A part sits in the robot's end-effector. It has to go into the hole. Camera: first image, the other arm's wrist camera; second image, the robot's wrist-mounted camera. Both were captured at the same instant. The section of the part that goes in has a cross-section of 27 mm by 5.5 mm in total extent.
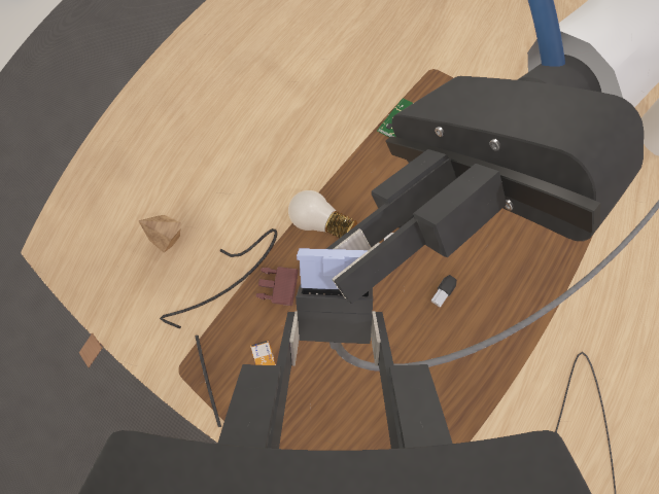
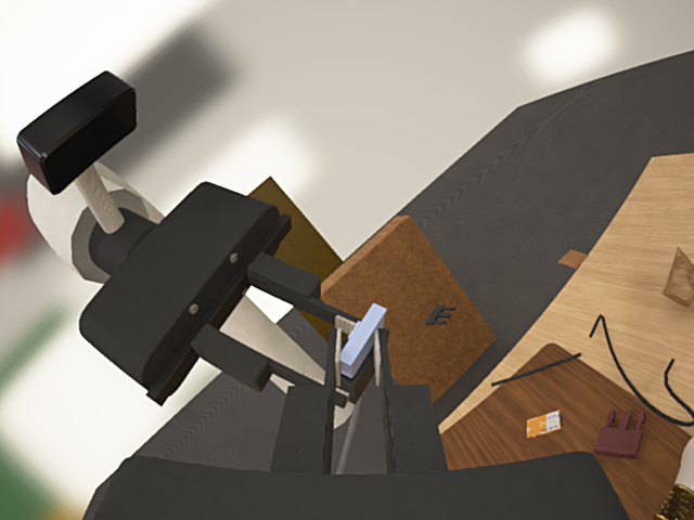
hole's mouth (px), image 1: (335, 291)
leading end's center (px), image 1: (334, 286)
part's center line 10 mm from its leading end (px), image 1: (334, 264)
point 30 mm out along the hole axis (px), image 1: (334, 223)
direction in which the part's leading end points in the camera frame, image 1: [0.01, 0.89, 0.46]
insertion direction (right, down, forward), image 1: [0.01, 0.89, 0.47]
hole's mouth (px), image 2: (362, 353)
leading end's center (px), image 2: (362, 350)
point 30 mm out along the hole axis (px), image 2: (362, 316)
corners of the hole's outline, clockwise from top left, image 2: (372, 326), (383, 331), (352, 381), (340, 375)
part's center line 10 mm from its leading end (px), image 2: (362, 339)
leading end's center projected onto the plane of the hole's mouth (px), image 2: (362, 352)
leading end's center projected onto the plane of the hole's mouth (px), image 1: (335, 291)
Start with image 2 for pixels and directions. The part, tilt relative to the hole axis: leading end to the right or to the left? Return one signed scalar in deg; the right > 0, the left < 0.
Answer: 0
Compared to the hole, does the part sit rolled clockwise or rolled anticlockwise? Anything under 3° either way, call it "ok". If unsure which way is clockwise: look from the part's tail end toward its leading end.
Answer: ok
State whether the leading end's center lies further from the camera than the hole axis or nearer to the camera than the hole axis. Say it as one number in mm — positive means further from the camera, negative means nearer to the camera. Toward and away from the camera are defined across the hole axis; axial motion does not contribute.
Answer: 0.0
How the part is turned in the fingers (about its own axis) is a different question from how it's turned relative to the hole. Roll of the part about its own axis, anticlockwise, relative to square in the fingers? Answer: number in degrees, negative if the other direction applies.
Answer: -30
